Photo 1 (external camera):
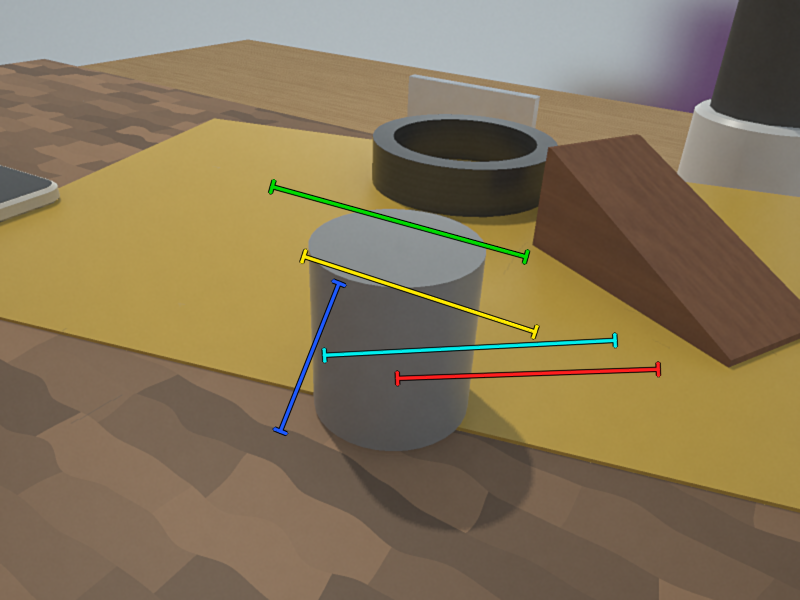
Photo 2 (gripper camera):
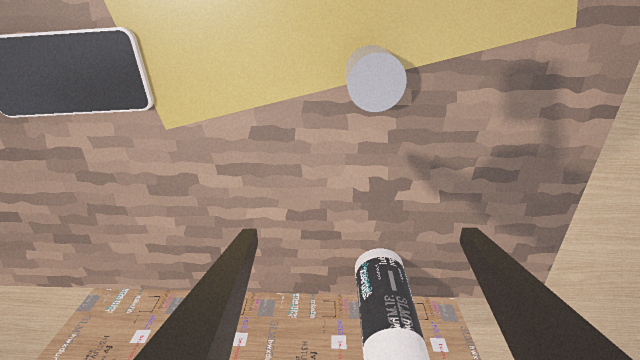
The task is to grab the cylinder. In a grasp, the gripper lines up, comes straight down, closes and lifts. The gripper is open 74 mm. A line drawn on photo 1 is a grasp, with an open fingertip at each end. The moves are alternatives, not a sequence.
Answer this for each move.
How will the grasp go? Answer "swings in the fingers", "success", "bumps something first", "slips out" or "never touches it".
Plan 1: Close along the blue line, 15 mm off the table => slips out
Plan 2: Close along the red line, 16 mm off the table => bumps something first
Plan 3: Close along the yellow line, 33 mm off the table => success
